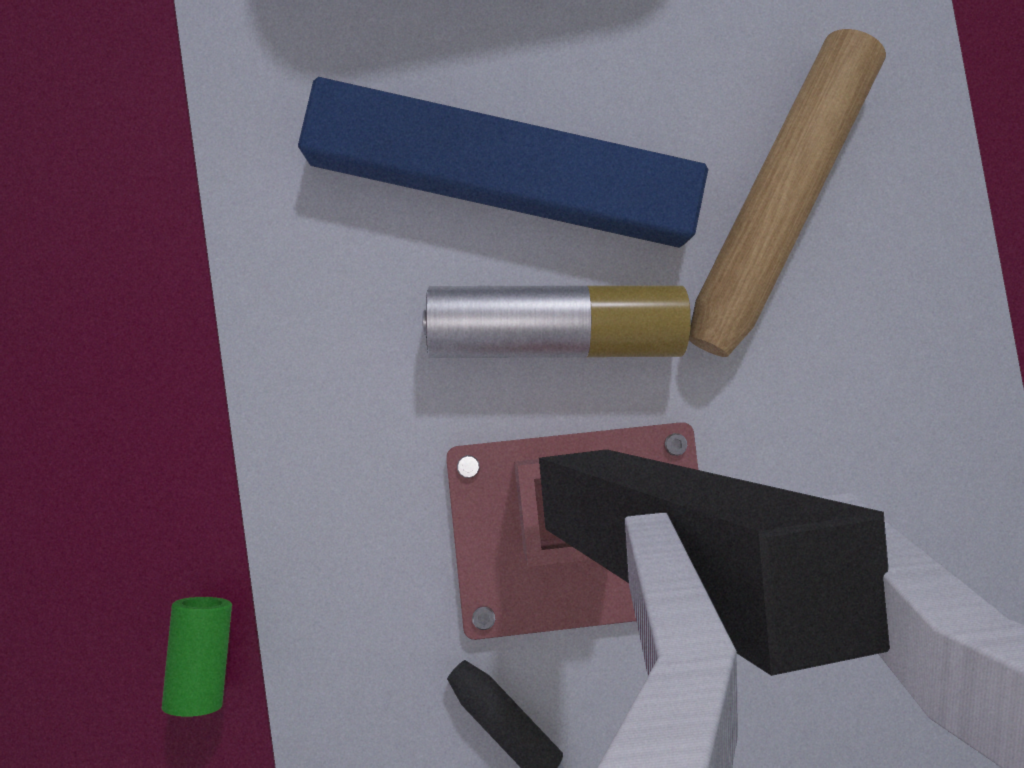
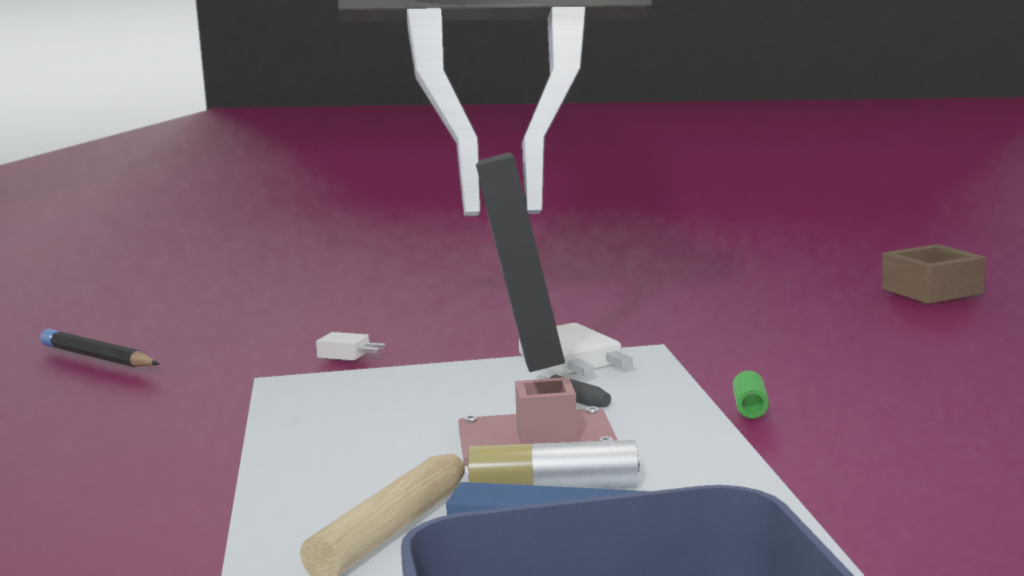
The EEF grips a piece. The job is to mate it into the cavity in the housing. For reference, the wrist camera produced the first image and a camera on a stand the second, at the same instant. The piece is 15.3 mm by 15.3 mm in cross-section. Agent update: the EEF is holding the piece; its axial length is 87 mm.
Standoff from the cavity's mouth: 12.1 mm
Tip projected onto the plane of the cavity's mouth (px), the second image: [546, 392]
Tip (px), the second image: [545, 364]
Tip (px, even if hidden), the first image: [575, 488]
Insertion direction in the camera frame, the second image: [0.04, 0.97, 0.24]
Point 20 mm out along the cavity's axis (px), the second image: [542, 341]
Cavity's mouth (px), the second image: [544, 387]
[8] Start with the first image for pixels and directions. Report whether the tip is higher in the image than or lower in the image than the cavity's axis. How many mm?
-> Higher, 6.0 mm
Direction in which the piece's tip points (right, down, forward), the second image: [0.24, 0.95, 0.18]
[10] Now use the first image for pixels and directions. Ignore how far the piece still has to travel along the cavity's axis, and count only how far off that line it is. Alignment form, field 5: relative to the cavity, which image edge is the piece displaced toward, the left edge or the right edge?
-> Left edge
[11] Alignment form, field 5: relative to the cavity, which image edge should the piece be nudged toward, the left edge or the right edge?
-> Right edge
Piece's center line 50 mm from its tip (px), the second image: [516, 247]
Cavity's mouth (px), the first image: [572, 510]
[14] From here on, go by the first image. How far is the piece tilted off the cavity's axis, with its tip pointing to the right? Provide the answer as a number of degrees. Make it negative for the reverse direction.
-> -12
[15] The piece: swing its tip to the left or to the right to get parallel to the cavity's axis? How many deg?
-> Right, 12 degrees
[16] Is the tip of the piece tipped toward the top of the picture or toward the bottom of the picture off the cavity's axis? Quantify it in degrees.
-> Up, 3 degrees
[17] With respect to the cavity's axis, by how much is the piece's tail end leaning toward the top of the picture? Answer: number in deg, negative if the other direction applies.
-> -3
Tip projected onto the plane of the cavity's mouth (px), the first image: [569, 484]
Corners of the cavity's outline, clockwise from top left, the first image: [533, 478], [604, 471], [611, 542], [541, 550]
